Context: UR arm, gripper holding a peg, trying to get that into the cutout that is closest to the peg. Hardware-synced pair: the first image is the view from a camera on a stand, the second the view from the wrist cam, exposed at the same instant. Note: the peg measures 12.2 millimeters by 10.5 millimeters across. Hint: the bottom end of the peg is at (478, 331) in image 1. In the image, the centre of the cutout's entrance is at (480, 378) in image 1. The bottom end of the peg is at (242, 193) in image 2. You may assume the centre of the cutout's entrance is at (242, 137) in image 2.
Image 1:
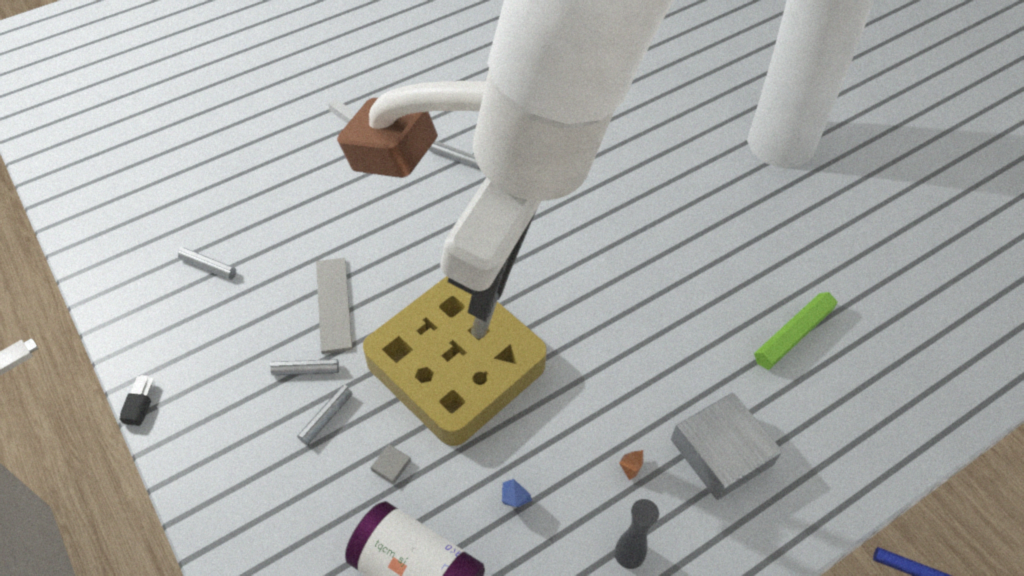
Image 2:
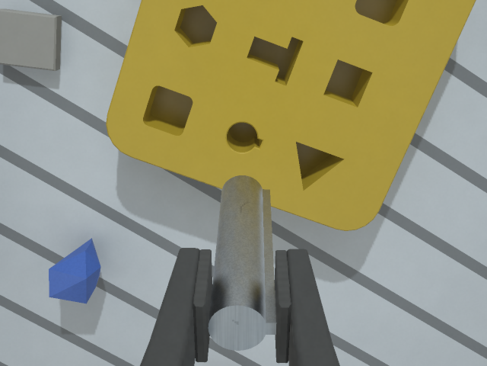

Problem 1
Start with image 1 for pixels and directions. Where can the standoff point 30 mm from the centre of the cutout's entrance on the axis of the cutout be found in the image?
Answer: (479, 357)

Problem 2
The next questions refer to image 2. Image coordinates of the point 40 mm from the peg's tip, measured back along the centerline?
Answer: (238, 295)

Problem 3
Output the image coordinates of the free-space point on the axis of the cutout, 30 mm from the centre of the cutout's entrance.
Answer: (240, 160)

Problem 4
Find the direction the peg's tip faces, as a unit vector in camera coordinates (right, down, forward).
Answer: [0.01, -0.47, 0.88]

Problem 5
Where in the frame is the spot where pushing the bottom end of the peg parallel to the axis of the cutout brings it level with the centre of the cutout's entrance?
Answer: (245, 136)

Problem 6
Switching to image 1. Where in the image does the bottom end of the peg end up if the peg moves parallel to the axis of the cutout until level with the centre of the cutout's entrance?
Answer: (480, 376)

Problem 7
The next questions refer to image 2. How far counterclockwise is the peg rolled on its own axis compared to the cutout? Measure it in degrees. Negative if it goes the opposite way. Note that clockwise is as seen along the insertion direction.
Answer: 19.7

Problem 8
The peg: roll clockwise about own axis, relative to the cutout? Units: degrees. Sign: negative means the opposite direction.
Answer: -19.7

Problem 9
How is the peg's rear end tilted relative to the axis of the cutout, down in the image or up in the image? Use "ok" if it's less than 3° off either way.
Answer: down

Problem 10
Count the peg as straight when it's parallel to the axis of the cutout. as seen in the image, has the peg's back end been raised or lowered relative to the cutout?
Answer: it's been lowered.

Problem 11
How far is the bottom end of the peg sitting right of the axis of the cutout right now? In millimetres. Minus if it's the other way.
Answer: 1.3

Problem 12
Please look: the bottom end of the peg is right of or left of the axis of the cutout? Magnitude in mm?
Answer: right, 1.3 mm

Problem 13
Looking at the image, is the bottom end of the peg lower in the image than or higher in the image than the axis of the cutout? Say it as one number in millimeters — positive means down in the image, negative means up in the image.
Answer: -0.3

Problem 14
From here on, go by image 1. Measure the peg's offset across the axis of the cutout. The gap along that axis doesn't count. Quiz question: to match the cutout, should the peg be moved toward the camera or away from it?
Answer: Toward it

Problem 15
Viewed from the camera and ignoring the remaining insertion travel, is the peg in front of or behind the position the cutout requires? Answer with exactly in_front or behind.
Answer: behind
